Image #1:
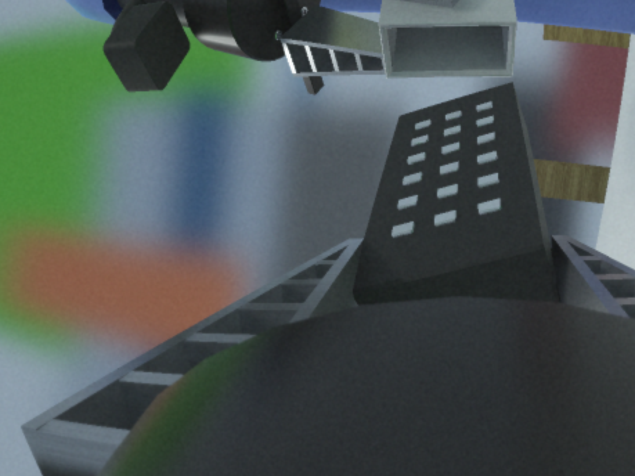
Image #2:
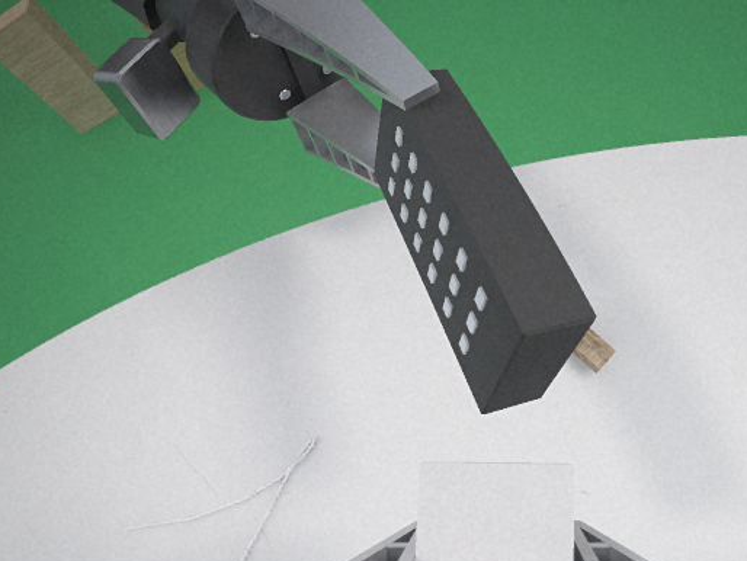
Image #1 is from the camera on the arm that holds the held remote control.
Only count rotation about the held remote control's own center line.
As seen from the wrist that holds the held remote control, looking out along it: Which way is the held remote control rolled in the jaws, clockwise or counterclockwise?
Counterclockwise

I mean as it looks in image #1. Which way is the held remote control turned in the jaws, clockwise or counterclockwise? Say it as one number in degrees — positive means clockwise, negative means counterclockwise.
-17
